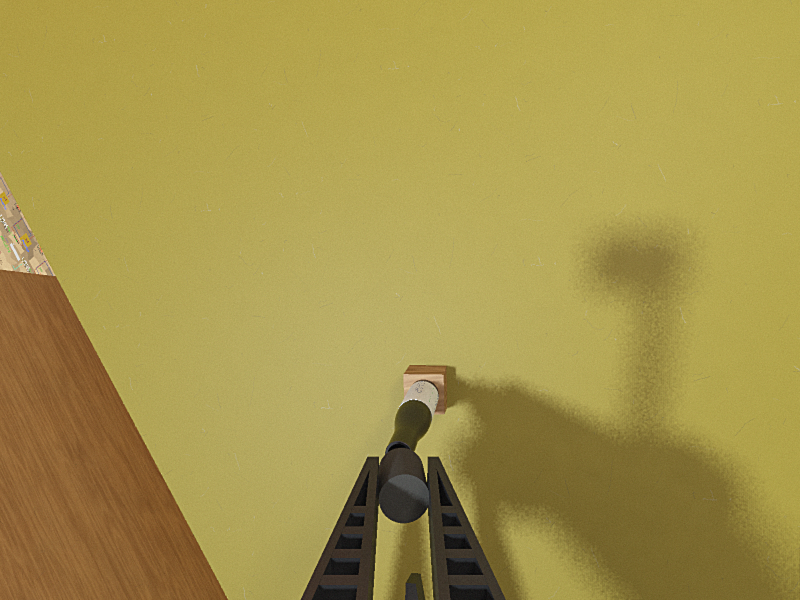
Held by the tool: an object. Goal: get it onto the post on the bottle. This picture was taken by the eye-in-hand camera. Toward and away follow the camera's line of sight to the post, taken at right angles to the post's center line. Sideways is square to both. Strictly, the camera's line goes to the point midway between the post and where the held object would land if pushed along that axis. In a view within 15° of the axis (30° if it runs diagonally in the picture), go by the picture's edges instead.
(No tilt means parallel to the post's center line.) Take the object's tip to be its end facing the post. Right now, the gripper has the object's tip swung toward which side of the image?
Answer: Left
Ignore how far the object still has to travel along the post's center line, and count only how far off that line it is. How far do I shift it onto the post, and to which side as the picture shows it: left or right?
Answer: 2.9 mm to the left
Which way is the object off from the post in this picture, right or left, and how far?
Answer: Right, 2.9 mm
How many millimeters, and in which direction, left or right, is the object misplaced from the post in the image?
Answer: 2.9 mm, right
